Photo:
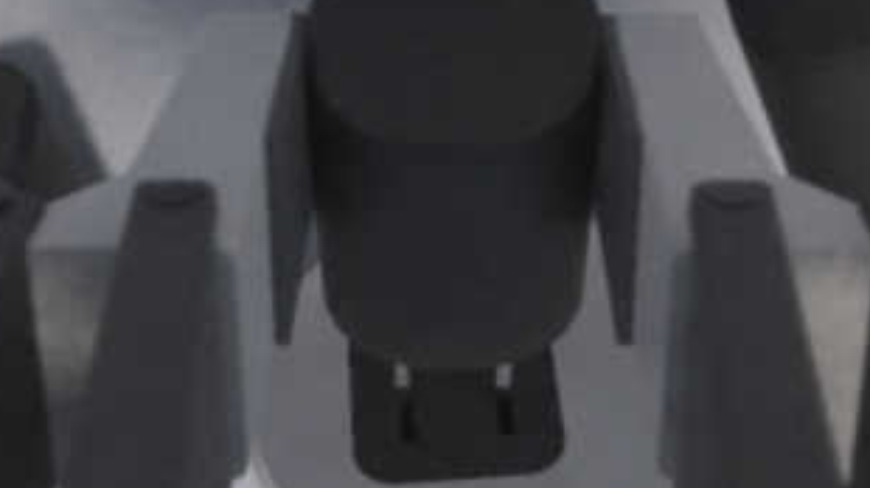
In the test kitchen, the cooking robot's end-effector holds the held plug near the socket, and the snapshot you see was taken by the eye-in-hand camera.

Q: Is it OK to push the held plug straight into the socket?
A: Not yet. Swing the held plug's tail end 4.4 degrees away from the camera, pivoting on its tip. Turn it 4.7 degrees counterclockwise, as seen from its tail end. Then slide it straight in.
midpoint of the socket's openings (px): (453, 384)
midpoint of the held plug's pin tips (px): (452, 333)
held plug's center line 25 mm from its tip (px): (453, 212)
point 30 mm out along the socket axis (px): (452, 233)
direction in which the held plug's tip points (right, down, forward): [-0.01, 0.66, 0.75]
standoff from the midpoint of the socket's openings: 10 mm
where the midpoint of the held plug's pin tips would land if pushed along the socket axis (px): (453, 382)
